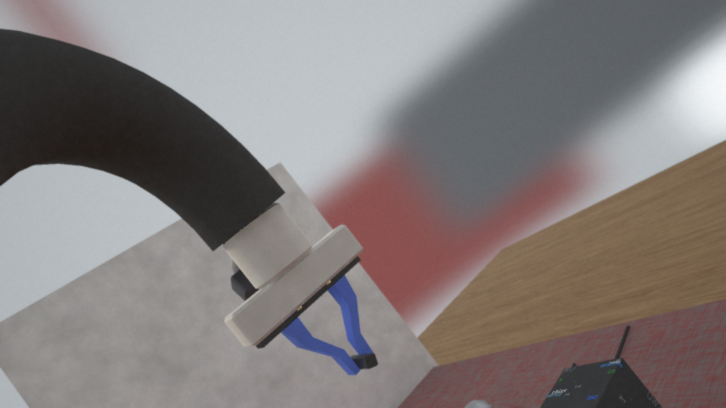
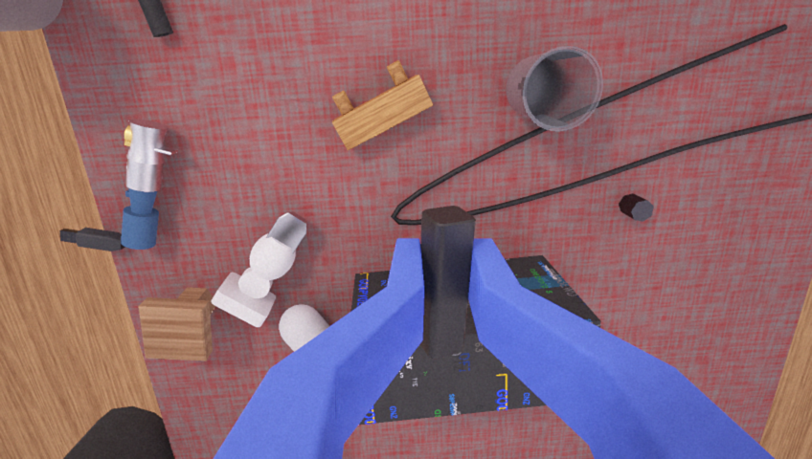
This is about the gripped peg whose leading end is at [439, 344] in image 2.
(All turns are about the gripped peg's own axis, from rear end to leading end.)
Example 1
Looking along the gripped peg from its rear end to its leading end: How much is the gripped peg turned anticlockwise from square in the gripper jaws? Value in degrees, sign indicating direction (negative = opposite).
22
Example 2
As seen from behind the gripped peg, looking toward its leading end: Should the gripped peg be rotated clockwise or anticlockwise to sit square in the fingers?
Clockwise
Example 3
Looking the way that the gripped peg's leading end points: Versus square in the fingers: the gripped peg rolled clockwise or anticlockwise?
Anticlockwise
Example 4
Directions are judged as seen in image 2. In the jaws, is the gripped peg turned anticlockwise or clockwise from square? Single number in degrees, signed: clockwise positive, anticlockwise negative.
-22
